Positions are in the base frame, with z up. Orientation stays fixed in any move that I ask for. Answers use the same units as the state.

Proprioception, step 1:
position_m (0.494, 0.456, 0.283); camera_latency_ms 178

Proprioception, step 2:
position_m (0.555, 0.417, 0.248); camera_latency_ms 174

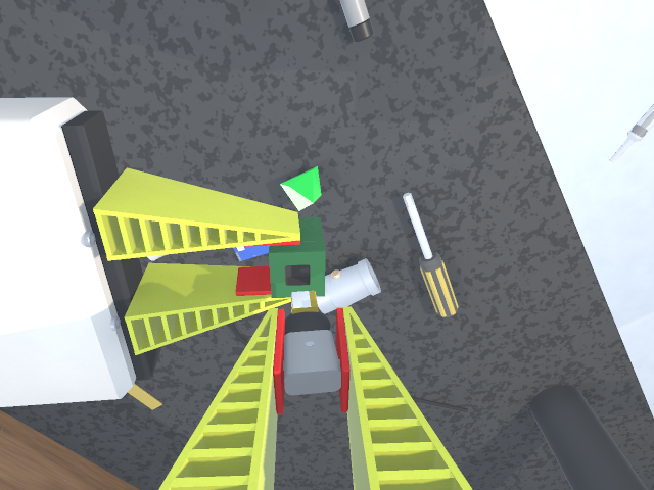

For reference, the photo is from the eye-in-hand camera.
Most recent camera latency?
174 ms

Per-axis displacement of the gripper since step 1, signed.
(0.061, -0.039, -0.035)
